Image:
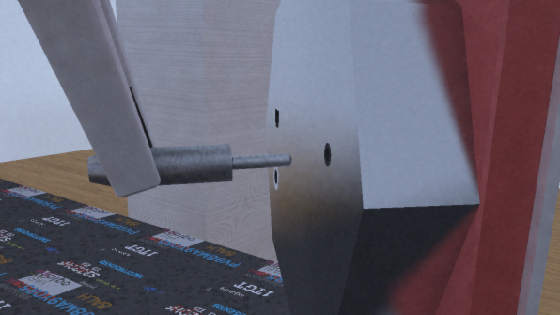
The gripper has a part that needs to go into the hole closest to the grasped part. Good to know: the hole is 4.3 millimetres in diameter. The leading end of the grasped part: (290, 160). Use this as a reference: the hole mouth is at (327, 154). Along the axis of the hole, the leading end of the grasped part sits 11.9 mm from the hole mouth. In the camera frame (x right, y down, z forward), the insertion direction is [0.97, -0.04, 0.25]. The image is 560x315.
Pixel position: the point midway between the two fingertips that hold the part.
(141, 182)
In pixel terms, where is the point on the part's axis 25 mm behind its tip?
(206, 164)
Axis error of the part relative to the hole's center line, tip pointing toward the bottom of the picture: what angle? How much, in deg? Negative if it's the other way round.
-1.8
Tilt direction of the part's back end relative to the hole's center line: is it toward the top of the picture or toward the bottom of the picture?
Down
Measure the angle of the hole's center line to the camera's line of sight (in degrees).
73.9
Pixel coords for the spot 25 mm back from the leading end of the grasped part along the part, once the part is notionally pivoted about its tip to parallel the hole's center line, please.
(205, 161)
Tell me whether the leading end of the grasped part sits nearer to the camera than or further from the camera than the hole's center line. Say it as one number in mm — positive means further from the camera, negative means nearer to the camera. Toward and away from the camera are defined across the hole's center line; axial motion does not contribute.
-1.3
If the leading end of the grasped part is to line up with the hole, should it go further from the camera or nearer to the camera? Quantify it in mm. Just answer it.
1.3 mm further
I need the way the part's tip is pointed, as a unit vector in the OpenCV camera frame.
[0.97, -0.07, 0.25]
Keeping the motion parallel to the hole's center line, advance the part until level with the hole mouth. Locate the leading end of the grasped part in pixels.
(328, 159)
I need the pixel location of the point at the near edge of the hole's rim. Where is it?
(329, 154)
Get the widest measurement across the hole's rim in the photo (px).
14
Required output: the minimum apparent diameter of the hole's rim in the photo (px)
4
